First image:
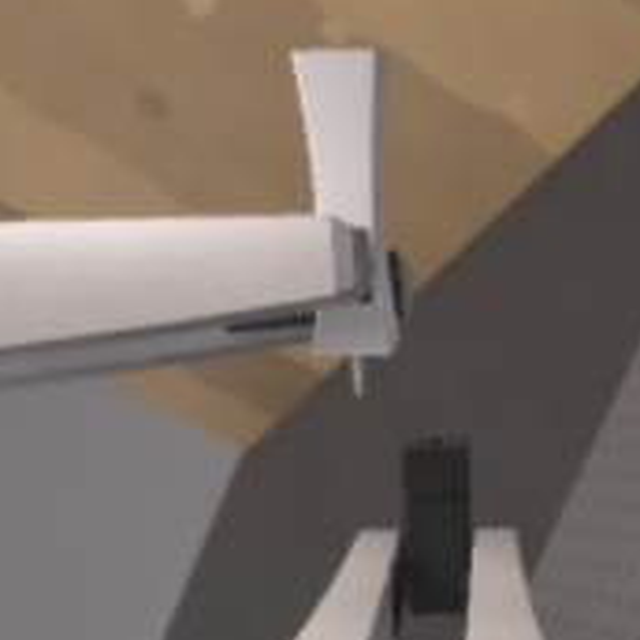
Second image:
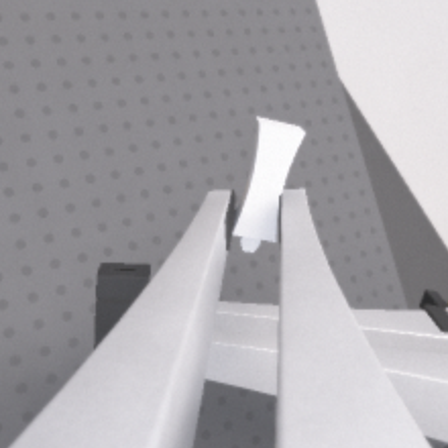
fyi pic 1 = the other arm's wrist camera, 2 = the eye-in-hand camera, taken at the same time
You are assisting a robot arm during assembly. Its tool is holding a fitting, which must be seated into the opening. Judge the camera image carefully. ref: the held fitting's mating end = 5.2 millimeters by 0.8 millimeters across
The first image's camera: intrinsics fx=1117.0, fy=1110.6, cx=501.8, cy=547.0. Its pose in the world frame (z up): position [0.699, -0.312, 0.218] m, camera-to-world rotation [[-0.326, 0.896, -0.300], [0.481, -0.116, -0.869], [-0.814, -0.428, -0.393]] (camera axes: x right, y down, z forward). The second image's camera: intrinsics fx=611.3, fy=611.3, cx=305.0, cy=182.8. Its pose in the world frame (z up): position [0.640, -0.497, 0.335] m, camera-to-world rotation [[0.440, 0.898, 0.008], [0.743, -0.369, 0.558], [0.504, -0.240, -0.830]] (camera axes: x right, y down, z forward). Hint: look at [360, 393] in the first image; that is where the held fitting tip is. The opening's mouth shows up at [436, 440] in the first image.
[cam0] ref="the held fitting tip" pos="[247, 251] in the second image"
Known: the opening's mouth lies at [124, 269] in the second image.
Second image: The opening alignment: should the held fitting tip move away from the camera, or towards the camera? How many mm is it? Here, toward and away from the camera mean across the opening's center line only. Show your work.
The second image: leading end at [247, 251], opening at [124, 269]
The first image: leading end at [360, 393], opening at [436, 440]
Let g be the gap along the axis, d the offset away from the second image's camera, and s the offset to the right in the second image
s ≈ 31.6 mm
In the second image it looks 5.0 mm out along the axis: 0.91 g + 0.42 d - 0.04 s = 5.0
In the first image it looks -8.2 mm across the axis (right is positive): 0.99 d - 0.1 s = -8.2
Solving: g = 9.2 mm, d = -5.1 mm
Final answer: 5.1 mm away
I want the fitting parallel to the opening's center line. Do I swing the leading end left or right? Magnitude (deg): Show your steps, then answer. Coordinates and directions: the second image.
Leading end at [247, 251]
30 mm back along its center line: [275, 142]
If it were straight, that would be at [259, 140]
The difference has a component of 16.5 px right
At about 3.97 px/mm, that's 16.5 / 3.97 = 4.2 mm
Its rear end leans asin(4.2 / 30) = 8° that way, so its leading end points left
Final answer: 8° right
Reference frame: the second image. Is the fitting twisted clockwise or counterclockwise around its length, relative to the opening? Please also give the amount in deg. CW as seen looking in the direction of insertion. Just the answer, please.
0°
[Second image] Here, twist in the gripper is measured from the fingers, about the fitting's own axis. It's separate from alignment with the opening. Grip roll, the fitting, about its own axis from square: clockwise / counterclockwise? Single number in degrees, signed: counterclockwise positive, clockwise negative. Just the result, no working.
10
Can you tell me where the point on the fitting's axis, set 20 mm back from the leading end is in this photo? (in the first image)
[350, 206]
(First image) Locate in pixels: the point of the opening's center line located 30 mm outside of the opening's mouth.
[430, 219]
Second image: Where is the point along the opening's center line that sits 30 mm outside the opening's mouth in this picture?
[129, 160]
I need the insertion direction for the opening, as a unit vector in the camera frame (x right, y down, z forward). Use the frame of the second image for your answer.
[-0.12, 0.96, 0.27]
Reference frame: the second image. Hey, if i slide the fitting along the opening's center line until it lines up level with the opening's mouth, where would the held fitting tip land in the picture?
[244, 283]
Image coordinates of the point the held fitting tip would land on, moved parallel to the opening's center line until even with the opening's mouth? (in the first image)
[364, 475]
